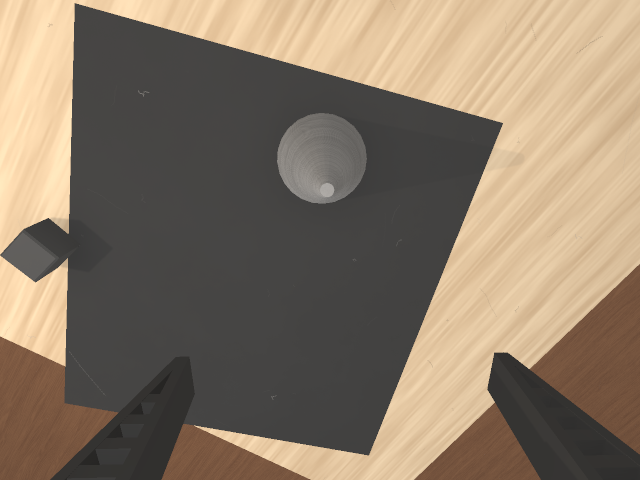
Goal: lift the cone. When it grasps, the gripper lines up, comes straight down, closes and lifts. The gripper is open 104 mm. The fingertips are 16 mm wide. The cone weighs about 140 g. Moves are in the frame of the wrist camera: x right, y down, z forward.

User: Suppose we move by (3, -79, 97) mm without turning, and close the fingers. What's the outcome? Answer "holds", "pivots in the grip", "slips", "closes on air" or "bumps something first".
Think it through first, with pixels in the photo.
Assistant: Open fingertips: (251, 186) and (422, 185)
Their height above the table: 80 mm
Way in: clear.
The fingers overlap it by 27 mm from their tips.
Width at the pads: 23 mm
Once gripped, the pads press on it about 15° from head-on.
Weight: about 140 g
Center of mass: (323, 166), 3 mm horizontally from the middle of where it's gripped
The pads can hold that.
Answer: holds
